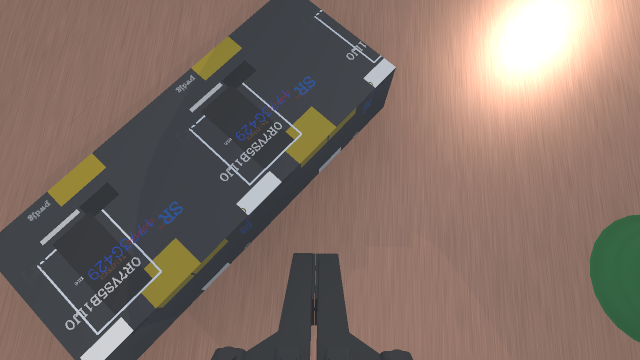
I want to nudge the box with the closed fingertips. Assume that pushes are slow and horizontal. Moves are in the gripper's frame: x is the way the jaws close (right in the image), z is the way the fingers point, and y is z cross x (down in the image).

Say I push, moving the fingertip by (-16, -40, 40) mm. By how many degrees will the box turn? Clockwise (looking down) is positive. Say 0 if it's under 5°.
-22

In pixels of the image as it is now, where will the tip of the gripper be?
(276, 116)

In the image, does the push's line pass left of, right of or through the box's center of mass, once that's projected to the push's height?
Right of it

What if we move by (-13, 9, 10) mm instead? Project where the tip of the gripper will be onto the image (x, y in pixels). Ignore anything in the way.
(281, 267)

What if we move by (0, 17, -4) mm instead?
(314, 310)

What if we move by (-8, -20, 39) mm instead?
(297, 165)

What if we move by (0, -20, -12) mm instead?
(315, 236)
